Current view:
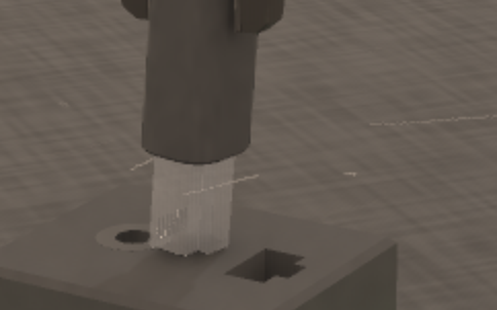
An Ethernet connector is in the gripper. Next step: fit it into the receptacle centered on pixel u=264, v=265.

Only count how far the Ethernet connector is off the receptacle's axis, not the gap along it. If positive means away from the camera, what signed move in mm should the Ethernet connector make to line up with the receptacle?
-8.0 mm

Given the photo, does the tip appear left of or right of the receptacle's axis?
Left

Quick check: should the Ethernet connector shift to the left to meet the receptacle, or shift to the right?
It should shift to the right.

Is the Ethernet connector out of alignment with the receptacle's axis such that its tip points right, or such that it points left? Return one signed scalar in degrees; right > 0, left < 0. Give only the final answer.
-5

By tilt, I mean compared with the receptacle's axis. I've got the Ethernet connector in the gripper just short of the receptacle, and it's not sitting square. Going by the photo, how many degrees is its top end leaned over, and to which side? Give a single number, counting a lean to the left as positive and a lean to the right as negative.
-5°
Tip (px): (188, 242)
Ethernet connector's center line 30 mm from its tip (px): (202, 51)
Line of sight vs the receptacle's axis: 68 degrees
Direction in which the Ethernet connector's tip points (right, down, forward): [-0.07, 0.95, 0.32]

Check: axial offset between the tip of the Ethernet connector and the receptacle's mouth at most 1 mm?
Yes
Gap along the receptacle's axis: 0.07 cm
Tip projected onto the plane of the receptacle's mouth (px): (188, 246)
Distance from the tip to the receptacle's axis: 1.38 cm
